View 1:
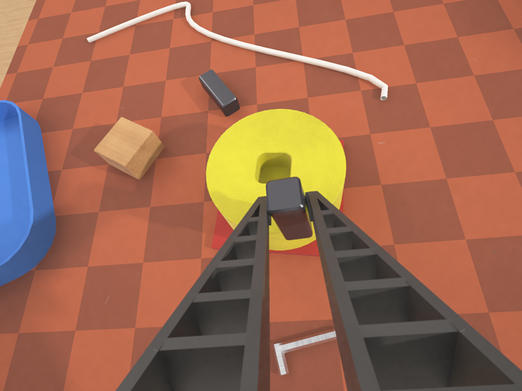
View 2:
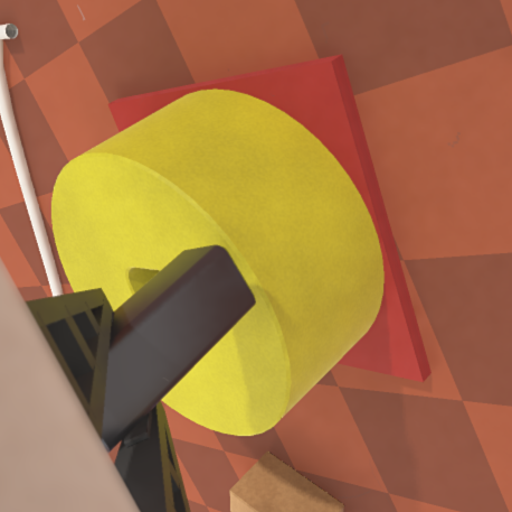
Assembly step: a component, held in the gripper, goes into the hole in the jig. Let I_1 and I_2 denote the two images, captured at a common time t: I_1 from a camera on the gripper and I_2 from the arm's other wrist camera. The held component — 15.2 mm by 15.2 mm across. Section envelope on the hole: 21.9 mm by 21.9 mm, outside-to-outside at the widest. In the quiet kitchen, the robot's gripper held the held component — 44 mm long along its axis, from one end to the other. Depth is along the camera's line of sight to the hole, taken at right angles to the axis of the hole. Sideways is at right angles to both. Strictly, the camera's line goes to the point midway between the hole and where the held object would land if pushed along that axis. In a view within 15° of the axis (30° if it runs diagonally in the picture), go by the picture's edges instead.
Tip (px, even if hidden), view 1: (297, 225)
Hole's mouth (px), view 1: (273, 167)
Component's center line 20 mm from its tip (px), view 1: (292, 213)
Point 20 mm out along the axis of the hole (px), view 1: (268, 150)
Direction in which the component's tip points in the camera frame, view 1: [0.23, 0.41, 0.88]
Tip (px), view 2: (220, 275)
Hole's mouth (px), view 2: (160, 305)
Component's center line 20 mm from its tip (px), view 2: (156, 335)
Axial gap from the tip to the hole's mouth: 7.9 mm
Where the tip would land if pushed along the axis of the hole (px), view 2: (244, 256)
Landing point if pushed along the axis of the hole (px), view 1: (298, 230)
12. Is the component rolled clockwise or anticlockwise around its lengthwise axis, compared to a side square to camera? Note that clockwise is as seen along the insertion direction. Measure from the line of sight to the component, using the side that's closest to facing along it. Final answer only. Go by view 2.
Clockwise
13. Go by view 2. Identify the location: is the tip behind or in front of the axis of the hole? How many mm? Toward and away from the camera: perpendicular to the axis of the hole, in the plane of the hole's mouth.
43.5 mm in front
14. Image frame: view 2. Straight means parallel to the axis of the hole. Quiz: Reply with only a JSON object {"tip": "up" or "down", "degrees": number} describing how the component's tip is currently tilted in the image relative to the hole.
{"tip": "up", "degrees": 4}
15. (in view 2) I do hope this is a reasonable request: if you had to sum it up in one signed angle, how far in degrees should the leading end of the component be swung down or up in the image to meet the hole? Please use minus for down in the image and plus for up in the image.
-4°
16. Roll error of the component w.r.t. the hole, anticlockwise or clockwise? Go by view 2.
Anticlockwise
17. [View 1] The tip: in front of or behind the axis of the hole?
In front
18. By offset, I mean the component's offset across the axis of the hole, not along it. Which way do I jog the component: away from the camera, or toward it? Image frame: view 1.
away
